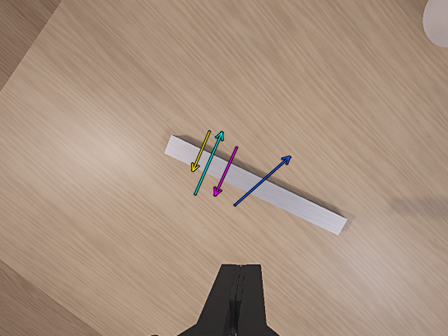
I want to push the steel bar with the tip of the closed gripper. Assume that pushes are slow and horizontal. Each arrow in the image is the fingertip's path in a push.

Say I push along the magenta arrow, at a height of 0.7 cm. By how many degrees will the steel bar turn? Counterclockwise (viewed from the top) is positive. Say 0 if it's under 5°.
27
